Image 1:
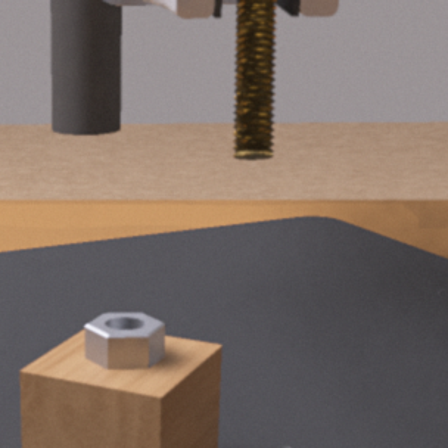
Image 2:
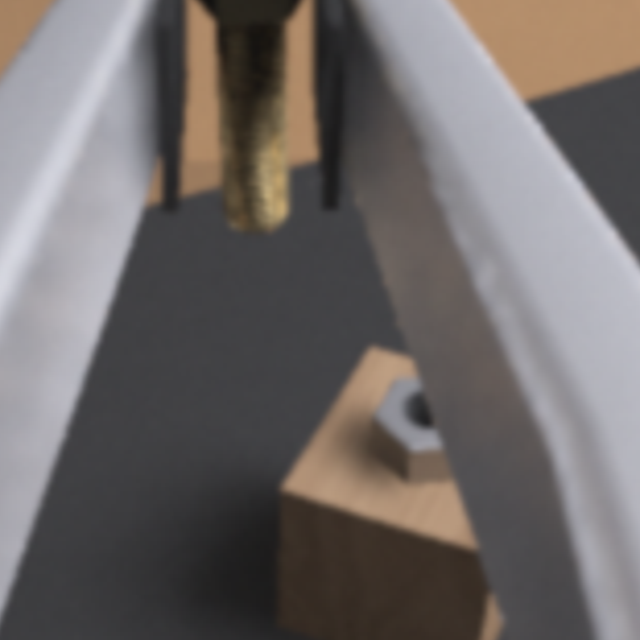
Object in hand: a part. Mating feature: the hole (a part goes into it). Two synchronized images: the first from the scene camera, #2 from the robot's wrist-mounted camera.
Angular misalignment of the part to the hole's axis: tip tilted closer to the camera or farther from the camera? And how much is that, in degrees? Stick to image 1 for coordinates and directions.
closer, 19 degrees

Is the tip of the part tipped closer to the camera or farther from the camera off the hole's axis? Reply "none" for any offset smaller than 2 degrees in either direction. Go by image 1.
closer

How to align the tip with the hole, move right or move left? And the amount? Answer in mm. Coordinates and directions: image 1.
left, 24 mm

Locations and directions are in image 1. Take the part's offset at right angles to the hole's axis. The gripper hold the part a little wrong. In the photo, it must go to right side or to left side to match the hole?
Left side

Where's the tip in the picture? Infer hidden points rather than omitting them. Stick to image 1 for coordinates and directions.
[253, 157]

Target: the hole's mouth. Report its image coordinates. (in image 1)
[125, 323]

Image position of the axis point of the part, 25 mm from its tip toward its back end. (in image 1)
[255, 26]

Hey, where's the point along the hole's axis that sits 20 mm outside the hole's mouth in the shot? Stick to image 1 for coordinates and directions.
[125, 228]

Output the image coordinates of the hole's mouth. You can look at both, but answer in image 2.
[432, 409]

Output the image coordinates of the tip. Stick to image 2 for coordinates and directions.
[254, 208]

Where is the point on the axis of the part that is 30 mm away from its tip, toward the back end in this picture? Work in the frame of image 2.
[251, 49]

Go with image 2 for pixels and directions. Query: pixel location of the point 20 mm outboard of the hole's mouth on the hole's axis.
[443, 297]

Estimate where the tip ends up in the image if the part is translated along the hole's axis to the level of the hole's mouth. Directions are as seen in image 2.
[254, 408]

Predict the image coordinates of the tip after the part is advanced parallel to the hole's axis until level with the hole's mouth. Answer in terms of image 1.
[245, 325]
